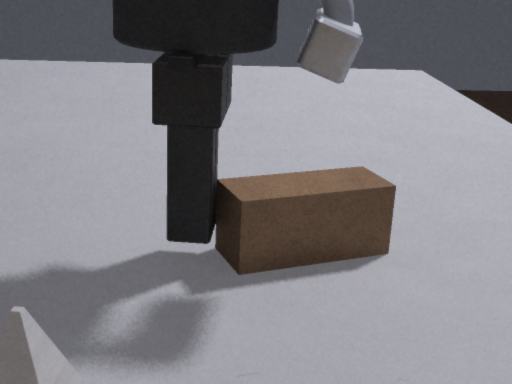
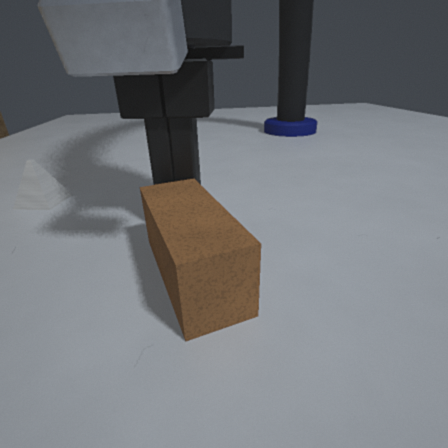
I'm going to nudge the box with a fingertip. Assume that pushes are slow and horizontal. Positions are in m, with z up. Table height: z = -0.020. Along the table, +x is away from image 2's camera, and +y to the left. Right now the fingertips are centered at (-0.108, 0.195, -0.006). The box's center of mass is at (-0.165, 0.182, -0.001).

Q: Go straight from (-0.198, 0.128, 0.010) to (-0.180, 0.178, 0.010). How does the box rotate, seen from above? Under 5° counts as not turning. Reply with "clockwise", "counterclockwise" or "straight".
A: clockwise

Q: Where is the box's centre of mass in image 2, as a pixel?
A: (190, 243)
